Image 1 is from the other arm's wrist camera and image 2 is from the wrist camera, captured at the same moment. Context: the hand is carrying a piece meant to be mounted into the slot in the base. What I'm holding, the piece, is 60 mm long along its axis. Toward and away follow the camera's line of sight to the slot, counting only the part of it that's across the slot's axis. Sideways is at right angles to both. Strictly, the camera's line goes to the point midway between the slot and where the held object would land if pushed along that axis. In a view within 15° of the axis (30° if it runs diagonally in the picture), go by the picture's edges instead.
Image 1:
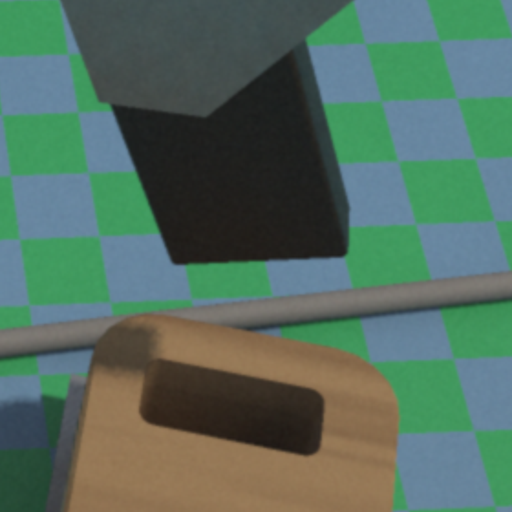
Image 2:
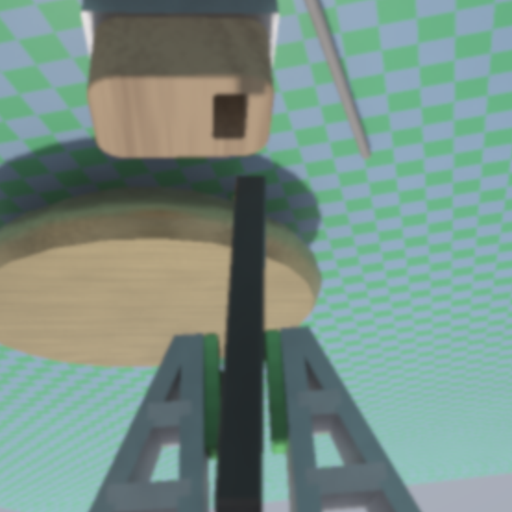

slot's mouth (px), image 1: [231, 406]
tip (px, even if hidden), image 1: [260, 237]
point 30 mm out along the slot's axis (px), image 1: [294, 214]
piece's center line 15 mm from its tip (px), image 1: [227, 136]
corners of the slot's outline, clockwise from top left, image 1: [147, 355], [326, 391], [319, 459], [136, 421]
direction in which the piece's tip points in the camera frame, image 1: [0.35, 0.56, 0.75]
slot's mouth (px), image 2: [229, 117]
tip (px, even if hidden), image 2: [251, 203]
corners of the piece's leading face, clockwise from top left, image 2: [239, 175], [262, 175], [262, 230], [240, 230]
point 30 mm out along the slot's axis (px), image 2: [235, 247]
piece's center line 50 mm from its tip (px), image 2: [241, 456]
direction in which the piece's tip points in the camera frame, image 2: [-0.02, -0.56, 0.83]
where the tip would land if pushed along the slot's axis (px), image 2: [245, 112]
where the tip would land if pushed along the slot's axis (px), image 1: [218, 373]

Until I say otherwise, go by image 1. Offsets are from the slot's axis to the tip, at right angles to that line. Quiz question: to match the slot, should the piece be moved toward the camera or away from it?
Toward it

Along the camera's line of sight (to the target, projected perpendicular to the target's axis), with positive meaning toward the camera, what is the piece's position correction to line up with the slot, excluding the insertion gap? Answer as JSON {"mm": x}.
{"mm": 3.1}

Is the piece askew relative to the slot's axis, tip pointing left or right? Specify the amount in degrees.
right, 18 degrees

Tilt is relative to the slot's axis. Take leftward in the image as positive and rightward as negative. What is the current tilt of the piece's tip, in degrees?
-18°

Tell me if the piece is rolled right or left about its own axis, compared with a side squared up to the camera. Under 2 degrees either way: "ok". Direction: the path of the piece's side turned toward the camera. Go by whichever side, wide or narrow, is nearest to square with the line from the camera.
left

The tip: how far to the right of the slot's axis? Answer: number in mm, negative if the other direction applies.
-2.1

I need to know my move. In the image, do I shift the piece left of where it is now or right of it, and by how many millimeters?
Right of it, 2.1 mm

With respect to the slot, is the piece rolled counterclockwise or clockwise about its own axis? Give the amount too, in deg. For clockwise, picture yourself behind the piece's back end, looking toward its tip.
counterclockwise, 3 degrees

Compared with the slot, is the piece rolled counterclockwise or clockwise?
counterclockwise

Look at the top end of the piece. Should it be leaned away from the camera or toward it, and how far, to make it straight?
Away from the camera, 8 degrees

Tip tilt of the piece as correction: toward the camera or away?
As correction, the tip should be tilted 8° toward the camera.

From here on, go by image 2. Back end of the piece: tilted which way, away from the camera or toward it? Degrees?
Toward the camera, 20°

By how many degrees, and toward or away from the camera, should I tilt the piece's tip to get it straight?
20 degrees, toward the camera.

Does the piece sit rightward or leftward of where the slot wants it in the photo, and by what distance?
Rightward, 3.4 mm

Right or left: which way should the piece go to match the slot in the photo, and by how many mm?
Left, 3.4 mm
